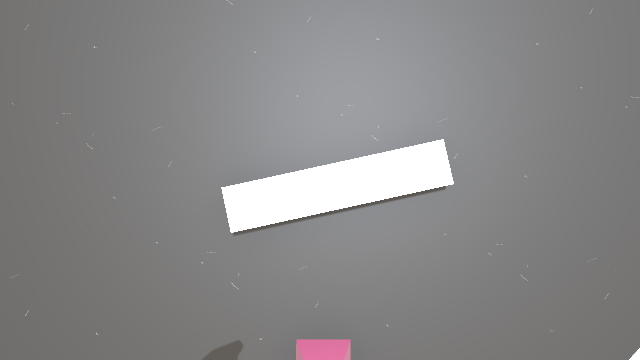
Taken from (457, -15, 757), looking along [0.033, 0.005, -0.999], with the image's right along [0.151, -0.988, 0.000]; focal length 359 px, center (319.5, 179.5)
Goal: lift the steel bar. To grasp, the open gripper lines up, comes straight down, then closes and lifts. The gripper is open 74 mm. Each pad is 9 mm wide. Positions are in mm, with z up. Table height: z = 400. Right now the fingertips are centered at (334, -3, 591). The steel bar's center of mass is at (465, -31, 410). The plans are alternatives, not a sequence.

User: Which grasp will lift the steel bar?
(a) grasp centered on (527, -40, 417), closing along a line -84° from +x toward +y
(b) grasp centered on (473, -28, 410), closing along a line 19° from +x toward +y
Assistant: (b)
